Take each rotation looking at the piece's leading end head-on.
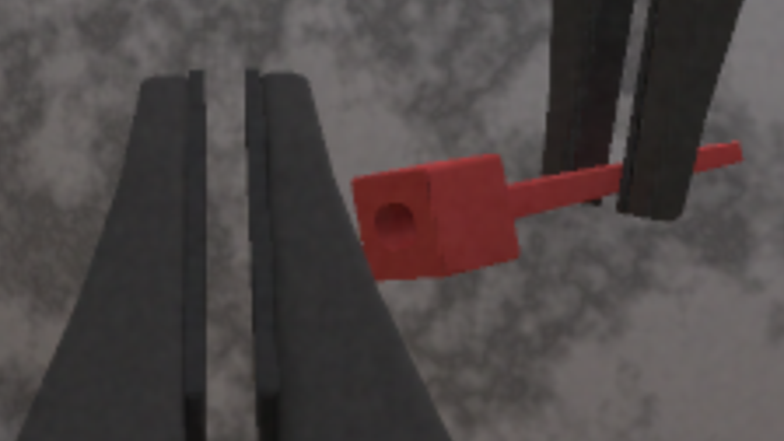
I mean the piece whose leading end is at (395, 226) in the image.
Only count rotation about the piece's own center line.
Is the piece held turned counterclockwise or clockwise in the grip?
Counterclockwise
